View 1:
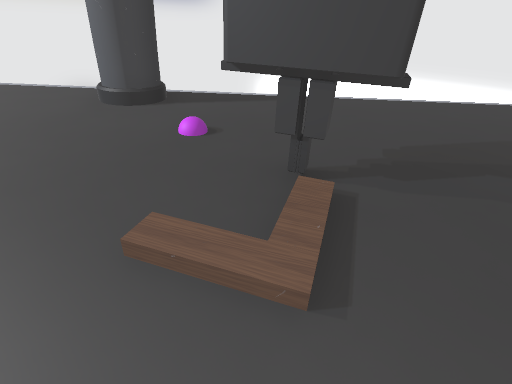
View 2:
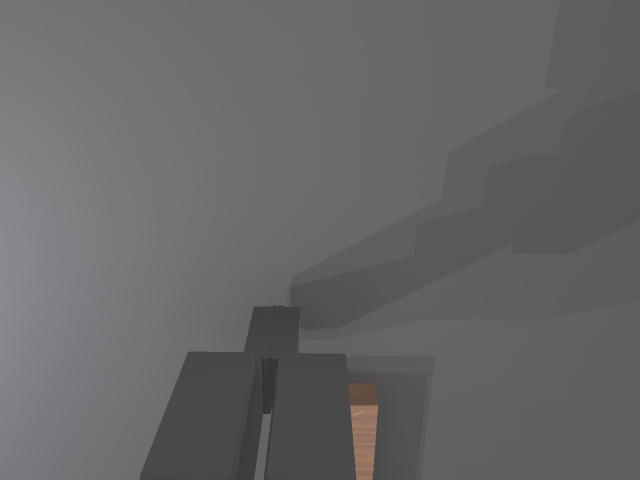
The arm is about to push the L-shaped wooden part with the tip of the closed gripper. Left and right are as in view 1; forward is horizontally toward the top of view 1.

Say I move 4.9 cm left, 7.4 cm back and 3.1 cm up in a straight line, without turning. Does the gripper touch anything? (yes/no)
no
